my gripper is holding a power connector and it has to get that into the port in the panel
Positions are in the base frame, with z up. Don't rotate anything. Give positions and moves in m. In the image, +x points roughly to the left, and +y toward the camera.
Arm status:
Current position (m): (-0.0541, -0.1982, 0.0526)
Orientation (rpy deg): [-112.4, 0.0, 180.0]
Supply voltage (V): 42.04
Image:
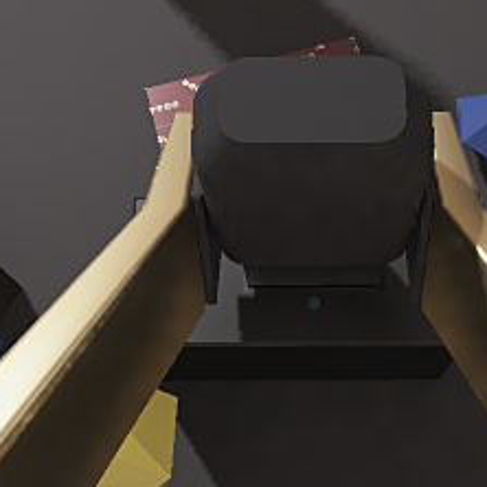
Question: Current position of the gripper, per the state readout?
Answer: (-0.0541, -0.1982, 0.0526)

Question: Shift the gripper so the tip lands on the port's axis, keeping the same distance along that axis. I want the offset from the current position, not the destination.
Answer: (0.0000, 0.0000, 0.0000)
